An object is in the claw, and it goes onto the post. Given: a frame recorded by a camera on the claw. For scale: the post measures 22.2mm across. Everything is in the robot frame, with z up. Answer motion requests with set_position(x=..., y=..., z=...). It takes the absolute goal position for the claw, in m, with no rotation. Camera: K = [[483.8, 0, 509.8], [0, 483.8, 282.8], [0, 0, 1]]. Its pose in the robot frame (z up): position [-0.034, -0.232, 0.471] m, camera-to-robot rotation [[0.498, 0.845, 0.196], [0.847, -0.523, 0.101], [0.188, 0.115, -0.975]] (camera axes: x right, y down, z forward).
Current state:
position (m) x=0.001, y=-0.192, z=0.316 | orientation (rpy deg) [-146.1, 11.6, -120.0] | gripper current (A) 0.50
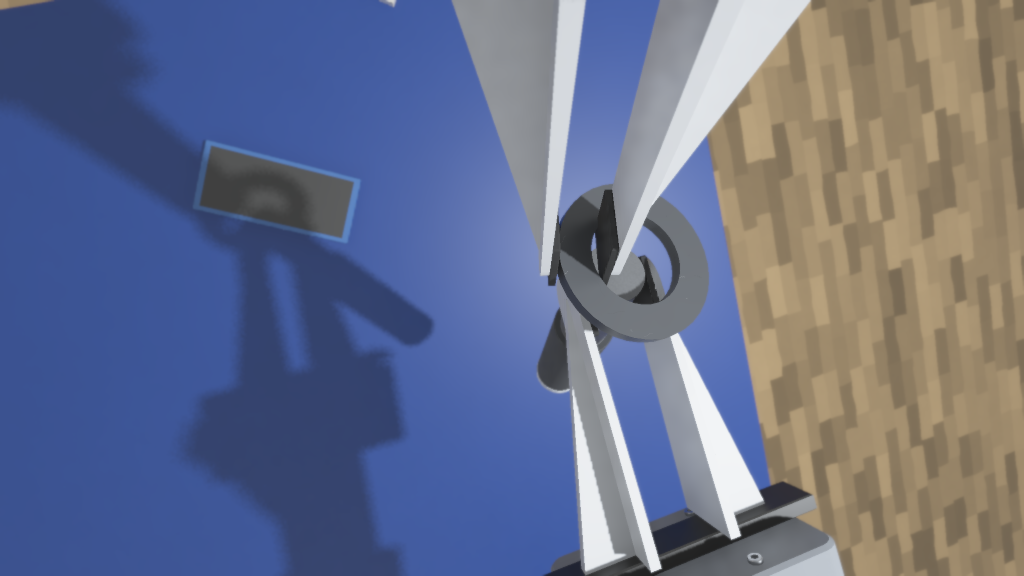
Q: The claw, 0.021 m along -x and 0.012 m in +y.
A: set_position(x=-0.020, y=-0.180, z=0.316)
